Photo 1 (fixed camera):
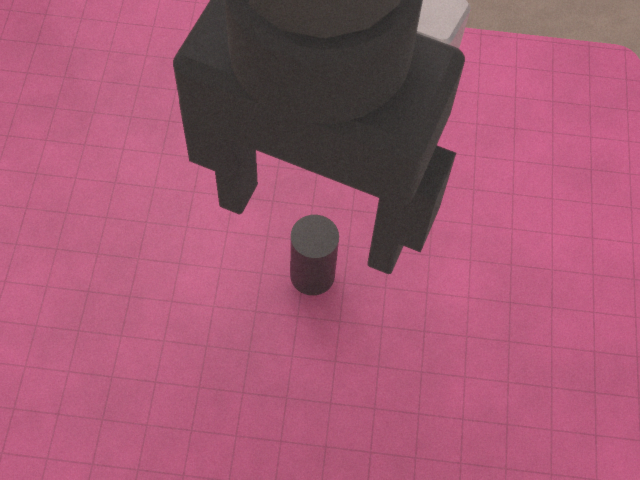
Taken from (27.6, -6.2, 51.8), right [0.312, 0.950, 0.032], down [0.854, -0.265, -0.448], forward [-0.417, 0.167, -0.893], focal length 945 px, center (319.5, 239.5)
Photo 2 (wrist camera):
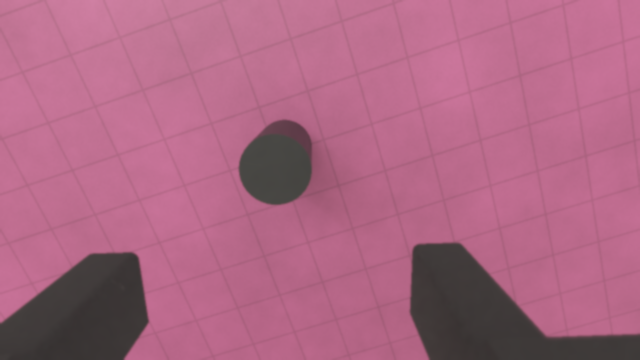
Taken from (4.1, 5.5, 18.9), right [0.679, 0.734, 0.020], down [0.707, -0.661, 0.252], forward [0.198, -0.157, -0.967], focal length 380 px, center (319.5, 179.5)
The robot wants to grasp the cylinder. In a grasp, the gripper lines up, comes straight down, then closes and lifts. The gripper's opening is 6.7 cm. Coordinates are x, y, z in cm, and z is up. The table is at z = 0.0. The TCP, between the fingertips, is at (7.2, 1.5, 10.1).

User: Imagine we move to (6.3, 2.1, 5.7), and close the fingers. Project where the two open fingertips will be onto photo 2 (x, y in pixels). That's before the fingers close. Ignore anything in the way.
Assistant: (191, 197) and (377, 191)

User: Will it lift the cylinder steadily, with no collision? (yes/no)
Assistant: no

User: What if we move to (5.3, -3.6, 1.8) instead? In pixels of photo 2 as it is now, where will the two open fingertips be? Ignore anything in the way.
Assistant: (119, 235) and (259, 231)

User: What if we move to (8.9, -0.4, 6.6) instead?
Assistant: (190, 298) and (375, 292)

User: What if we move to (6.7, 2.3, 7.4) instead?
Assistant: (189, 217) and (399, 211)

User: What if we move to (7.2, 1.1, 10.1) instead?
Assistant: (135, 297) and (397, 289)
